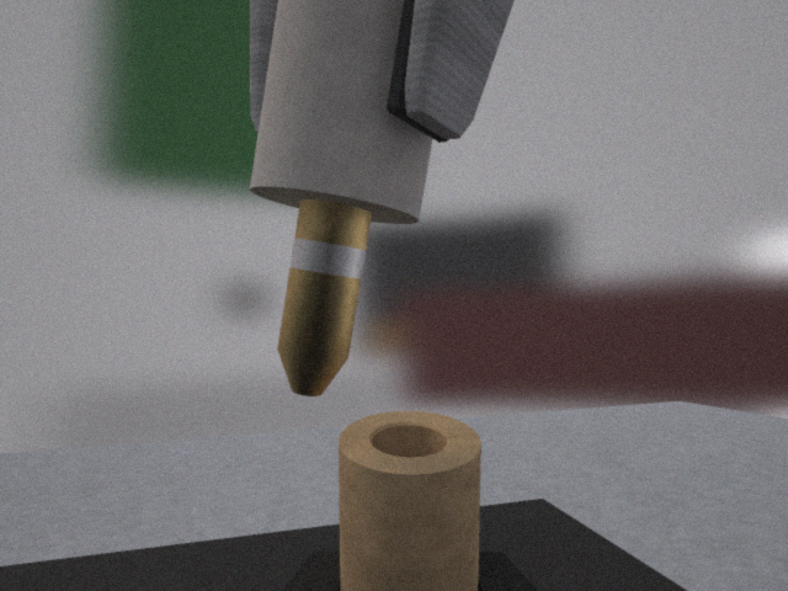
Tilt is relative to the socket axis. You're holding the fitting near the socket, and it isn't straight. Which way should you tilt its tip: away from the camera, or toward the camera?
away

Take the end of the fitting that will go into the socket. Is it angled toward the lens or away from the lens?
Toward the lens

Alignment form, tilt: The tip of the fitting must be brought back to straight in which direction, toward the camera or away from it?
The tip must be brought back 3° away from the camera.

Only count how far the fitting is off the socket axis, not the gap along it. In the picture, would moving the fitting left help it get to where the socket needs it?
No

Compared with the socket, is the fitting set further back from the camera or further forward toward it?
Further forward

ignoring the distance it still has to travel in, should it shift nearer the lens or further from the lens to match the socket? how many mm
further from the lens, 1.8 mm

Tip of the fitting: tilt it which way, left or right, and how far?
10° to the right
